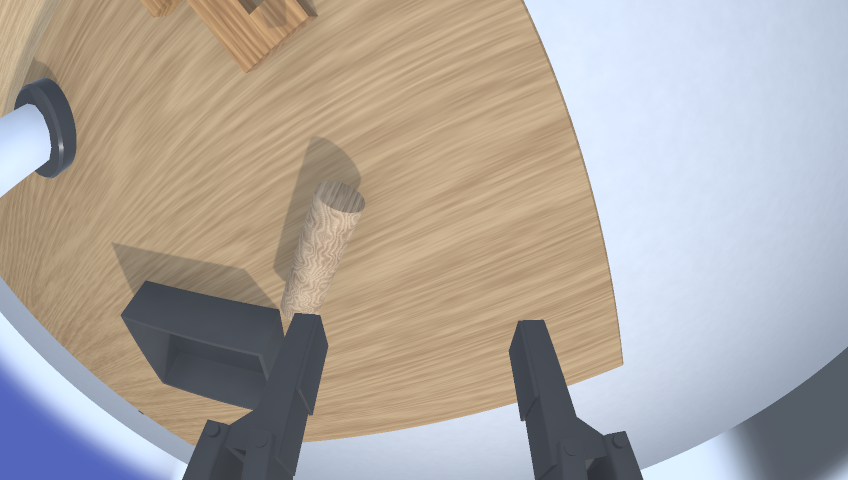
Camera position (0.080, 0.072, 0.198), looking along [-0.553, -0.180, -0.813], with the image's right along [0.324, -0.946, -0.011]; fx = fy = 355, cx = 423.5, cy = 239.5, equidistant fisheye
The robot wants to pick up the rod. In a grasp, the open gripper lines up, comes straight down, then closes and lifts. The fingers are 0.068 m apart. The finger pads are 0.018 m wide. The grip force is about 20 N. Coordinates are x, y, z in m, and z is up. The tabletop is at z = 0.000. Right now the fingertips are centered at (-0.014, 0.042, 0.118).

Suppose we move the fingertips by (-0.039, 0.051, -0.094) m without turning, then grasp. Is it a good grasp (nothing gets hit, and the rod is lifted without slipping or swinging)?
No

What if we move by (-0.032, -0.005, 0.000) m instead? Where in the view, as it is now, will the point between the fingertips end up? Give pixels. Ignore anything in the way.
(406, 382)

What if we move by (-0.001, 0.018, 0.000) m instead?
(368, 326)

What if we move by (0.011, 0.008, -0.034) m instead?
(410, 248)

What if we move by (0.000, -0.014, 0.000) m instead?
(455, 343)
